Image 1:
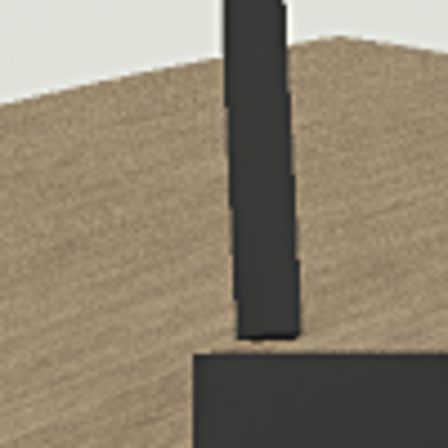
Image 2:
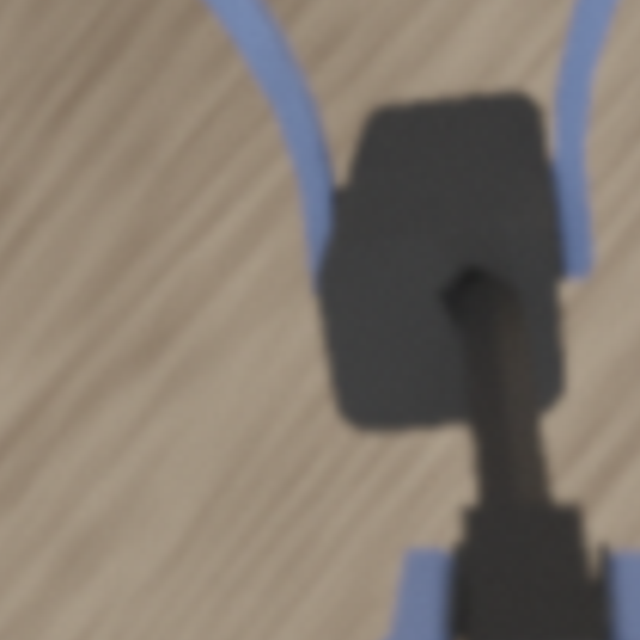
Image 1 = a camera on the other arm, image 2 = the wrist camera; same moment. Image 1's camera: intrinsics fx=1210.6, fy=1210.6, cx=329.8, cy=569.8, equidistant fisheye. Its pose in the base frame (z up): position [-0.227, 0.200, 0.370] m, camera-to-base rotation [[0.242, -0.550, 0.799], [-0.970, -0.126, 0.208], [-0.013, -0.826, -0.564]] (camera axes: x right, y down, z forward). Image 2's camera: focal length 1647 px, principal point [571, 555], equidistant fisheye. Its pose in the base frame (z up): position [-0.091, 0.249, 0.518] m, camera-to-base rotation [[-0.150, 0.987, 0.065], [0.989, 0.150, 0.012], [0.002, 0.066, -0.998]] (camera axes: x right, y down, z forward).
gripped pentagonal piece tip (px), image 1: [271, 337]
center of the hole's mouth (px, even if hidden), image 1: [289, 355]
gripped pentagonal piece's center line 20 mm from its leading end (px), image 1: [262, 166]
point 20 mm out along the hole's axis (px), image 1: [289, 181]
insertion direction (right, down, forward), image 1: [0.00, 0.99, 0.14]
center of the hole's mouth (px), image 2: [474, 300]
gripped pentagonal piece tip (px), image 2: [490, 302]
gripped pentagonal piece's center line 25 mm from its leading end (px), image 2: [501, 395]
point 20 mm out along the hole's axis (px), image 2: [471, 366]
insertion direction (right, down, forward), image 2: [-0.03, -0.50, 0.86]
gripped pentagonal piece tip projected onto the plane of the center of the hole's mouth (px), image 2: [490, 296]
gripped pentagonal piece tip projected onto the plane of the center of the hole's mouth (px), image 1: [271, 355]
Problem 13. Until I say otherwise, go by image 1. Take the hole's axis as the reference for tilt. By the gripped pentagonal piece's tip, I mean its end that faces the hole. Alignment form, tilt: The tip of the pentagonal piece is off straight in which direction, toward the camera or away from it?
The tip is off straight by 3° toward the camera.
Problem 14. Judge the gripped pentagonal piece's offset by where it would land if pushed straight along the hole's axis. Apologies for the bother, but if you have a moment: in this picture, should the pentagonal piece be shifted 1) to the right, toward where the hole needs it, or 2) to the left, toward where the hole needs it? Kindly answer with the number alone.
1
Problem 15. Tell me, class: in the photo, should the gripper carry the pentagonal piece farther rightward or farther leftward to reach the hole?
It should carry it farther rightward.
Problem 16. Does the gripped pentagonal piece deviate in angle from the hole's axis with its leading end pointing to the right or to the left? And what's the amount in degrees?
3 deg right
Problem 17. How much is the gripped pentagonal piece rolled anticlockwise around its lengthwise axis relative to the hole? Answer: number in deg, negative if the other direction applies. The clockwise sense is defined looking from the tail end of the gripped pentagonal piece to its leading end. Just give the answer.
-6
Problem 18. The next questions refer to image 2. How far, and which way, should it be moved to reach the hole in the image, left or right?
1.9 mm left
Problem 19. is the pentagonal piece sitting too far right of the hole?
yes
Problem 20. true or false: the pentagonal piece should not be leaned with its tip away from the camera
false
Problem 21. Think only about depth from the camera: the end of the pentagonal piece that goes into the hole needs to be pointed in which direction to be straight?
Away from the camera
